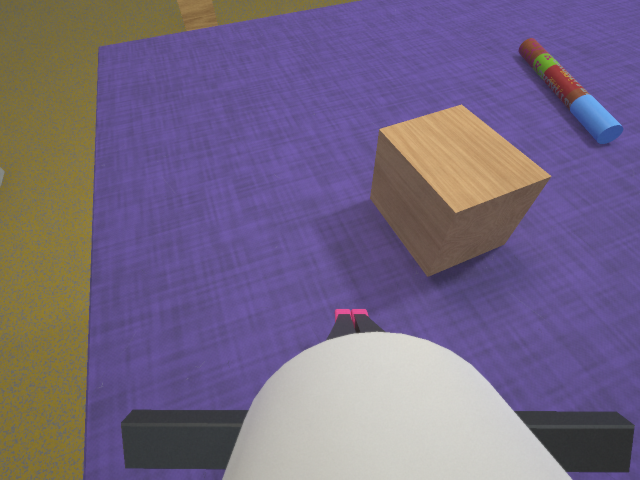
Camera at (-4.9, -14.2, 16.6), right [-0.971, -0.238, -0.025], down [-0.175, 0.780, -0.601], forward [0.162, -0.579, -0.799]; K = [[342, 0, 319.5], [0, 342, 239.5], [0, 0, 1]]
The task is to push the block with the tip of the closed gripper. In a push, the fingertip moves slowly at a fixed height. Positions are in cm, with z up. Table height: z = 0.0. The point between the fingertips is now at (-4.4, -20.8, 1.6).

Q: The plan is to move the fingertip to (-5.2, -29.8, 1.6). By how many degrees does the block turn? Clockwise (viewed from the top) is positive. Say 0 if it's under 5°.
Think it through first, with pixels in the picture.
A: The push goes from (350, 322) to (390, 190).
In the picture, it goes mostly up.
The center of mass is at (444, 189). Projected to the push's height, it's at (439, 202).
The push's line passes left of the center of mass.
Pushing up, left of the center of mass, turns it clockwise.
Answer: 17
